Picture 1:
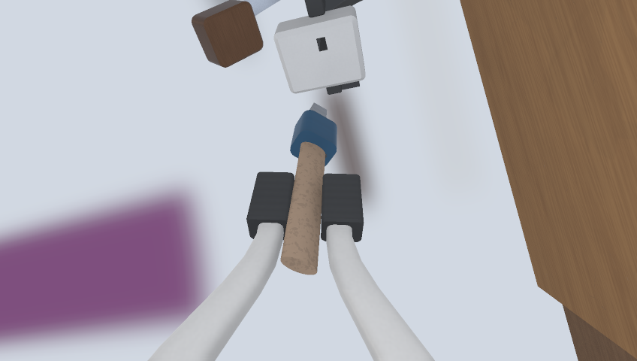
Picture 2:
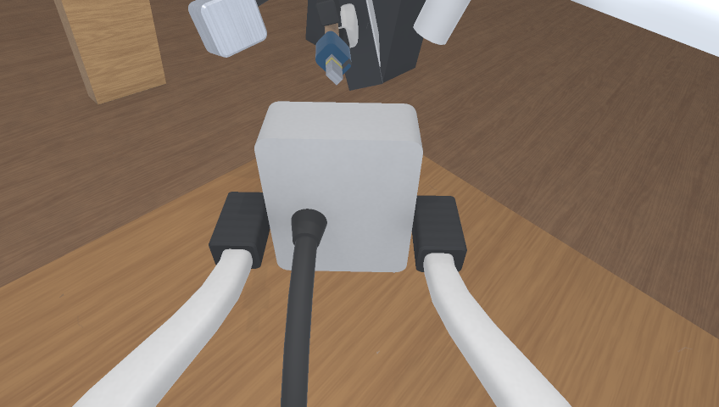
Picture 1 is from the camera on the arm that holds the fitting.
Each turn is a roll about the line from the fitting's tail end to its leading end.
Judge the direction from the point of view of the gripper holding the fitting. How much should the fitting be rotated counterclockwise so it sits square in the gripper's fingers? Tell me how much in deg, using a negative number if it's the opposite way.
30.3
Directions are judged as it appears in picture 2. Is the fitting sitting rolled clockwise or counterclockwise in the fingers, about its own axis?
counterclockwise
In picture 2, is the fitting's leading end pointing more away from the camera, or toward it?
toward
